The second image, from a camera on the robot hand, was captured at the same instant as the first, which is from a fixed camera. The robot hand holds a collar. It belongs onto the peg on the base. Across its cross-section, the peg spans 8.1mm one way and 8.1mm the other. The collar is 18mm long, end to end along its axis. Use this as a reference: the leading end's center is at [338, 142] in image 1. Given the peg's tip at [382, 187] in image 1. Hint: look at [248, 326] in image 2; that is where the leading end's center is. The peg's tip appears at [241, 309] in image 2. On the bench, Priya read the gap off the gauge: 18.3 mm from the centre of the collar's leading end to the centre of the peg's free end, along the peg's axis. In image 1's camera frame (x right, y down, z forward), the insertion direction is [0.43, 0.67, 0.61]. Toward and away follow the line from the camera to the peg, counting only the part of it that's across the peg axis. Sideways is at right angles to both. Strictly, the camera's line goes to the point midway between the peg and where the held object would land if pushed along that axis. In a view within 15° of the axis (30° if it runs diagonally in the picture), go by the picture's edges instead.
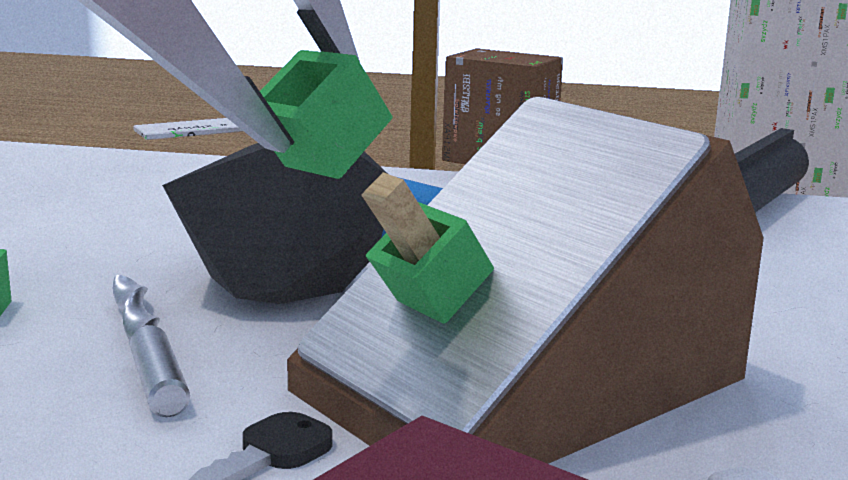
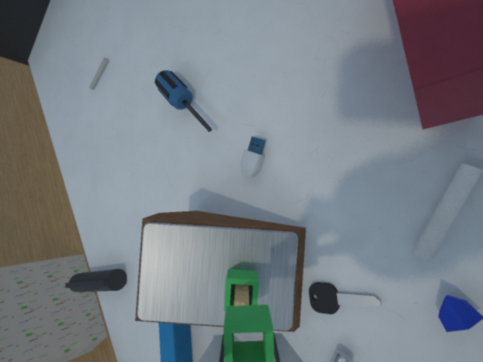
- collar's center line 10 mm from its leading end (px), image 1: [317, 110]
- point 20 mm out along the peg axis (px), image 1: [343, 126]
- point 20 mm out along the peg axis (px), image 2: [241, 329]
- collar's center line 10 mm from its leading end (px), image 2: [248, 338]
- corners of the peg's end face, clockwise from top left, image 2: [234, 301], [249, 302], [248, 317], [233, 316]
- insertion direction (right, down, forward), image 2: [0.00, 0.01, 1.00]
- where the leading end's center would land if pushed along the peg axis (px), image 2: [247, 308]
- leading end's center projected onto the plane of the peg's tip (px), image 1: [374, 197]

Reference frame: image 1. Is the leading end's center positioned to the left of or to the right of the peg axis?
left

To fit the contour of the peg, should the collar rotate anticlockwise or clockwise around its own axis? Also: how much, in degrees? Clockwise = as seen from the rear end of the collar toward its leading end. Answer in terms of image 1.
6 degrees clockwise

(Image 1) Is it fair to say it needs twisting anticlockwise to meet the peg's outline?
No

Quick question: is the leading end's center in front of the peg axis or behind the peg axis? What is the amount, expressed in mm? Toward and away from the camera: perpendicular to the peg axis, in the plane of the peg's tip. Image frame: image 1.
1.9 mm in front

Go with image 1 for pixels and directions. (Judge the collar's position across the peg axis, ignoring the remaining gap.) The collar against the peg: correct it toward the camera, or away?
away
